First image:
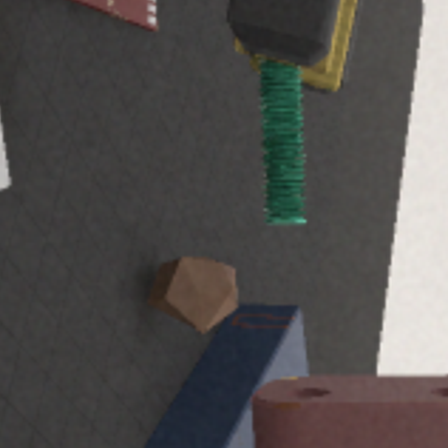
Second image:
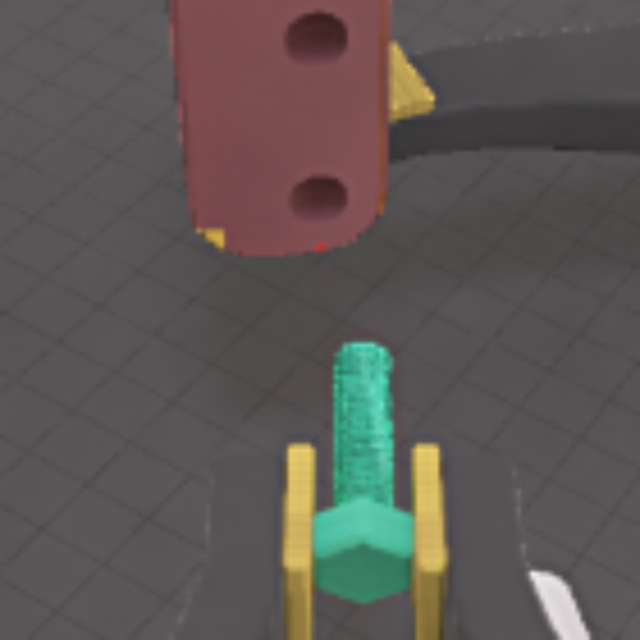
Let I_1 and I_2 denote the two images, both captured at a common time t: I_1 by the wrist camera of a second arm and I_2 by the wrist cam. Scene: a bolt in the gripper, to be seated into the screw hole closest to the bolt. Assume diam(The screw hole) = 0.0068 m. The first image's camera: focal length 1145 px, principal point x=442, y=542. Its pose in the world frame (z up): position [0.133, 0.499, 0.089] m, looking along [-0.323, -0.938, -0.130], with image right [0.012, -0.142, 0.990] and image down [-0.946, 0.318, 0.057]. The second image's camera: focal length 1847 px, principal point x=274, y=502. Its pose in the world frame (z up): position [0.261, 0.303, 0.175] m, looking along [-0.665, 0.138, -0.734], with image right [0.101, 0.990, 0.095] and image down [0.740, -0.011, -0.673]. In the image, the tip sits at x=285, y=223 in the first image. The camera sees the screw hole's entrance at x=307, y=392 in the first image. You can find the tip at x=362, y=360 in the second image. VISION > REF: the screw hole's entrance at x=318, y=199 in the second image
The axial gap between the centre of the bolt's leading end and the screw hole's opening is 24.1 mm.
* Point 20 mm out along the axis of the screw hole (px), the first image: x=301, y=252
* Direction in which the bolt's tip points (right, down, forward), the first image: [0.01, 0.98, 0.20]
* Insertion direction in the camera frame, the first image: [0.01, 0.95, 0.32]
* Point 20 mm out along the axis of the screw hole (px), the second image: x=340, y=322
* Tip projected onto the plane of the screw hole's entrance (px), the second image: x=334, y=210
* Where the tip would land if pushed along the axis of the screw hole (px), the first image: x=294, y=395
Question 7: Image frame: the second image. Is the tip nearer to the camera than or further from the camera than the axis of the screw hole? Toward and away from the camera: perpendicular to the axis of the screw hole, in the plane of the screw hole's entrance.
Further
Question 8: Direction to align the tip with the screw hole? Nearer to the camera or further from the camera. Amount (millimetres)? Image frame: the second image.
Nearer, 2.0 mm
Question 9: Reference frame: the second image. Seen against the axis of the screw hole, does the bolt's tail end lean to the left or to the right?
Left
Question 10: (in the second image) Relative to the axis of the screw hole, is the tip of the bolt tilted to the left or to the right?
Right
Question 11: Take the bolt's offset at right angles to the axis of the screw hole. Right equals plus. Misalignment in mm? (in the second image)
1.6 mm
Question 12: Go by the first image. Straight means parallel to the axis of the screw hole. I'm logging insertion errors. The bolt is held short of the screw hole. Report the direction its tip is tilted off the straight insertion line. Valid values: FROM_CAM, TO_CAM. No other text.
TO_CAM
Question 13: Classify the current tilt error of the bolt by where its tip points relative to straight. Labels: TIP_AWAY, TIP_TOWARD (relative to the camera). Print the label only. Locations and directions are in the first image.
TIP_TOWARD
